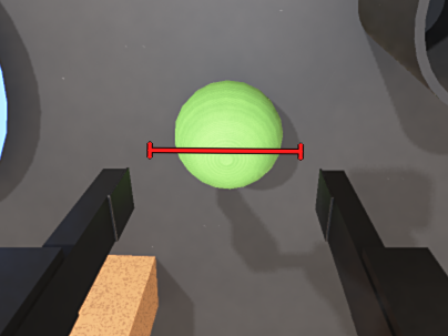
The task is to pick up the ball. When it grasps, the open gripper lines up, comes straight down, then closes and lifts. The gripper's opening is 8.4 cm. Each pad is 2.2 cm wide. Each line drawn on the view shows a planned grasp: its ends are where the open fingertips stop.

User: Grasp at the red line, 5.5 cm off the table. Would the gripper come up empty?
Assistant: Yes.
